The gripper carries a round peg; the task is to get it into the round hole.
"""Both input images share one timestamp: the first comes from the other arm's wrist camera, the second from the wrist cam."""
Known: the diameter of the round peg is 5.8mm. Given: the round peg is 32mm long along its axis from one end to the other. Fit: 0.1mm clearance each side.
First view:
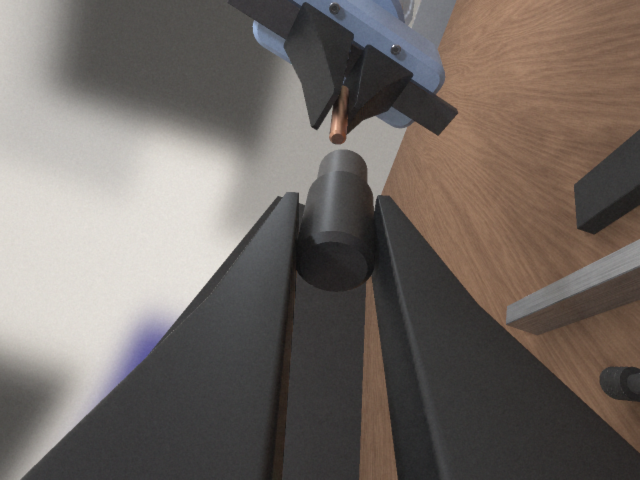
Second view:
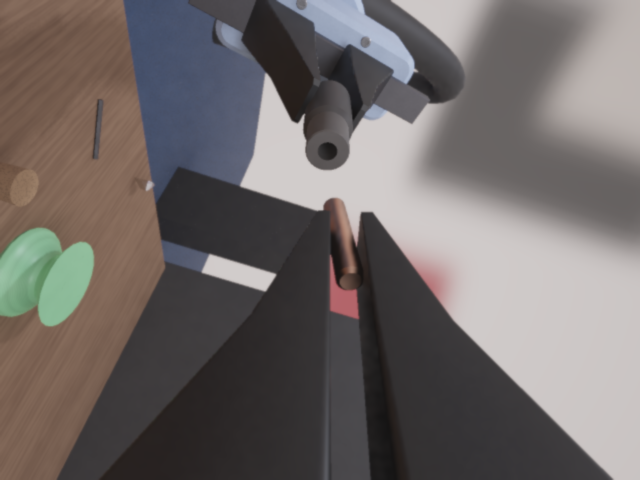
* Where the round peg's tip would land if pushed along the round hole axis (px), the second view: (333, 159)
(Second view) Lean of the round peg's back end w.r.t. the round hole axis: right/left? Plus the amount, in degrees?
Right, 6°
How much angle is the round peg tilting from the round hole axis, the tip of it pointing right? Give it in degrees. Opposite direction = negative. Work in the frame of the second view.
-6
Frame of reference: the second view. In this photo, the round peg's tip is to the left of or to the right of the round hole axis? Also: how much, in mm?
Right, 1.8 mm
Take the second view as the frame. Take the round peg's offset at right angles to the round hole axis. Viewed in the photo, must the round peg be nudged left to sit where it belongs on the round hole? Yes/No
Yes
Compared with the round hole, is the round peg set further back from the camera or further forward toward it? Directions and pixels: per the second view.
Further back
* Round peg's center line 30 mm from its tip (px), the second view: (349, 275)
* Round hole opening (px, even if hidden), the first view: (343, 171)
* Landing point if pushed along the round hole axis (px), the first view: (332, 175)
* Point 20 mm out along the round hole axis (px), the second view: (327, 187)
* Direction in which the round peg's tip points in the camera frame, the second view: [-0.07, -0.53, 0.85]
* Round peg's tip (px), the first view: (337, 138)
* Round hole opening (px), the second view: (327, 151)
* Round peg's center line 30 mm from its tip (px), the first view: (341, 93)
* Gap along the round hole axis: 24.6 mm
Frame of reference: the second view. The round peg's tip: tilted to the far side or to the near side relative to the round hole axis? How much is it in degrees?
Far side, 8°
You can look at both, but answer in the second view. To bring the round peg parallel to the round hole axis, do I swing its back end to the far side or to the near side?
Far side
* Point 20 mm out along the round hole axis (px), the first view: (346, 140)
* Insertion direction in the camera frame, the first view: [-0.10, 0.62, -0.78]
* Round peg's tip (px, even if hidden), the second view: (333, 206)
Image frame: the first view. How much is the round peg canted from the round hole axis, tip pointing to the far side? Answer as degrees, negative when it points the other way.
10
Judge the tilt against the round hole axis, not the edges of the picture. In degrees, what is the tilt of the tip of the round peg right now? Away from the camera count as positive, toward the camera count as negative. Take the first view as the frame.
+10°
